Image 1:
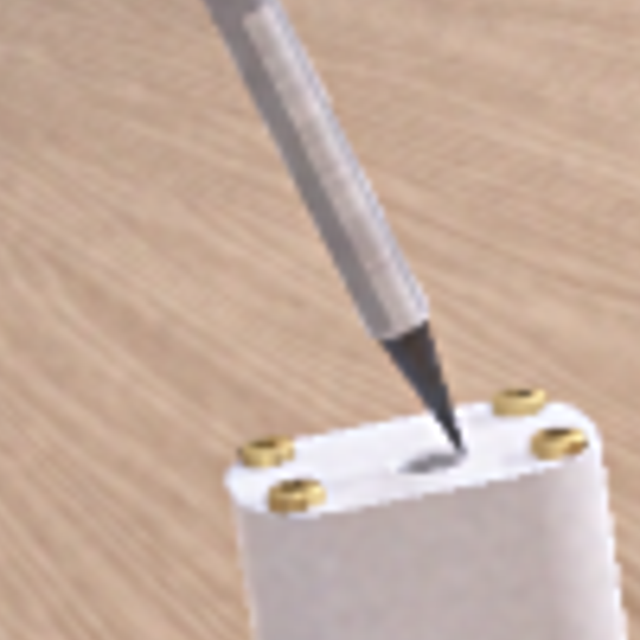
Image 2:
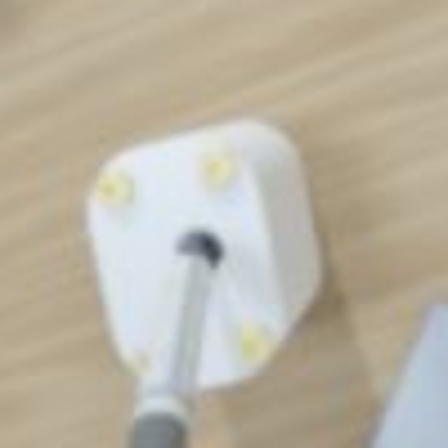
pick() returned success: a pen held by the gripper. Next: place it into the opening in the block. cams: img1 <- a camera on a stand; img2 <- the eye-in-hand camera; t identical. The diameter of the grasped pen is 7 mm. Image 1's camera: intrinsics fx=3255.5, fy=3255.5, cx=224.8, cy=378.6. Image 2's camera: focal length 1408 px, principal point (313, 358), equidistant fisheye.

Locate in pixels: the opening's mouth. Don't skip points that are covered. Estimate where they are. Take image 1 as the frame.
(429, 459)
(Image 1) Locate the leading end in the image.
(462, 451)
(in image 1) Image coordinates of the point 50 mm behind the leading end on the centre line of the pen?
(264, 48)
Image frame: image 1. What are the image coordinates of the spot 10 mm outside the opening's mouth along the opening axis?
(416, 371)
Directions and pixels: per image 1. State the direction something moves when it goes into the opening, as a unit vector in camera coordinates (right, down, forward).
[0.16, 0.95, 0.27]
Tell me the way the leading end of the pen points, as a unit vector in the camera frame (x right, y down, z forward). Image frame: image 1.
[0.43, 0.84, 0.34]
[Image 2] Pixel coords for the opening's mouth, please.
(199, 254)
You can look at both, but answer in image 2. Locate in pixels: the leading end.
(197, 231)
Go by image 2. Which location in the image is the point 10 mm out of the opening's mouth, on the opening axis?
(186, 263)
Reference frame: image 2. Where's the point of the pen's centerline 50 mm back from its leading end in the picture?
(168, 387)
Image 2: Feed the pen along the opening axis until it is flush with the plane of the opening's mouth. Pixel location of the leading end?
(197, 231)
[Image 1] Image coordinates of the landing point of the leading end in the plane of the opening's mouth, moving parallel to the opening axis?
(462, 454)
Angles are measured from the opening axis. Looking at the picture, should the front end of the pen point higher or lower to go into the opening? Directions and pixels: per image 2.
lower
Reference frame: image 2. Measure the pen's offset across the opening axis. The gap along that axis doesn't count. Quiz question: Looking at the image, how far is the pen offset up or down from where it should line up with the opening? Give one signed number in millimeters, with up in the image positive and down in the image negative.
+3.6 mm
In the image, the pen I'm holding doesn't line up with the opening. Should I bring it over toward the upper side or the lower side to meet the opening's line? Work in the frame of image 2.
lower
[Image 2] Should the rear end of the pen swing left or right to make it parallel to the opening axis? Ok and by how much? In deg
left, 6°
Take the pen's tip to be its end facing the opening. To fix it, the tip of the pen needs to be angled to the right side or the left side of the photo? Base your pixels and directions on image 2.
It needs to be angled to the right side.
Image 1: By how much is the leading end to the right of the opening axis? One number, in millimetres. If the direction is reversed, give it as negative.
3.6
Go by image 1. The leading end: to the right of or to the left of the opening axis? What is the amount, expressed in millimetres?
right, 3.6 mm
